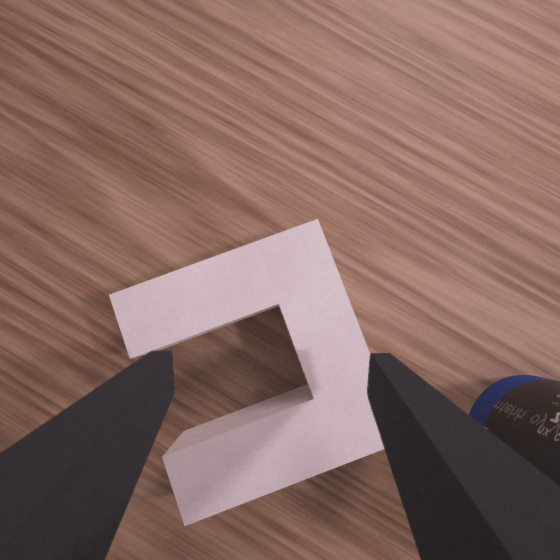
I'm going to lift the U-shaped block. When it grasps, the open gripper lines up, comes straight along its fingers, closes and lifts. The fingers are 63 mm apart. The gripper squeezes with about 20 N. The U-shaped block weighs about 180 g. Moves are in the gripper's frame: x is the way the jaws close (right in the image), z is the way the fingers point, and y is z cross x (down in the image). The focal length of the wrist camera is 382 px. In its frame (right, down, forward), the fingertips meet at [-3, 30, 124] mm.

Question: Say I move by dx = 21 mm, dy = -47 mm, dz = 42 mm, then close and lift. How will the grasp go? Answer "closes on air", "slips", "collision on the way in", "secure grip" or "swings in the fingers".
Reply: closes on air

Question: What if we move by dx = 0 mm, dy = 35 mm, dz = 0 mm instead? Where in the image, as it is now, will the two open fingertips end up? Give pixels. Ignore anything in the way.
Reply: [180, 462] and [362, 464]

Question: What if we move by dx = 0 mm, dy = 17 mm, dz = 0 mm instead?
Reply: [176, 417] and [364, 419]

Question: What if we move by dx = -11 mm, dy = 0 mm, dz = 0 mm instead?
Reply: [139, 370] and [333, 373]

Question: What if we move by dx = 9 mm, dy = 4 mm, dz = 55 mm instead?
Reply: [224, 322] and [360, 323]

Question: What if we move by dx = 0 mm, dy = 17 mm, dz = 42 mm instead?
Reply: [201, 359] and [344, 361]

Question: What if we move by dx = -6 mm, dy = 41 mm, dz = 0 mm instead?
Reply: [164, 477] and [344, 480]
